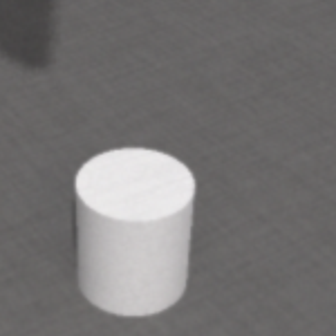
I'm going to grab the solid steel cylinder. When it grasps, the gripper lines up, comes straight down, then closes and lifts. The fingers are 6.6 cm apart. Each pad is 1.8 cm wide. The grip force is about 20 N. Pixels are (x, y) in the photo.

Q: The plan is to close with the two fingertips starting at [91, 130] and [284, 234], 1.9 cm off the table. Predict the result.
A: It slips out as the fingers close.
